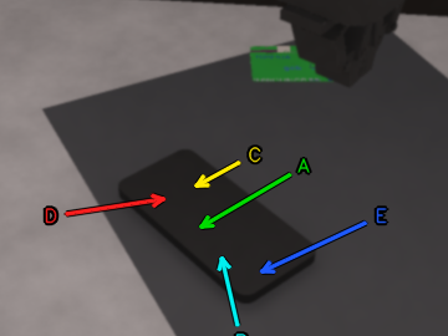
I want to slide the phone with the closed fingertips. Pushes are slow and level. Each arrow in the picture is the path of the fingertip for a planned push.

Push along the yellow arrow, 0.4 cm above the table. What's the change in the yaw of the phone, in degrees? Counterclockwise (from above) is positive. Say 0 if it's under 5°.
21
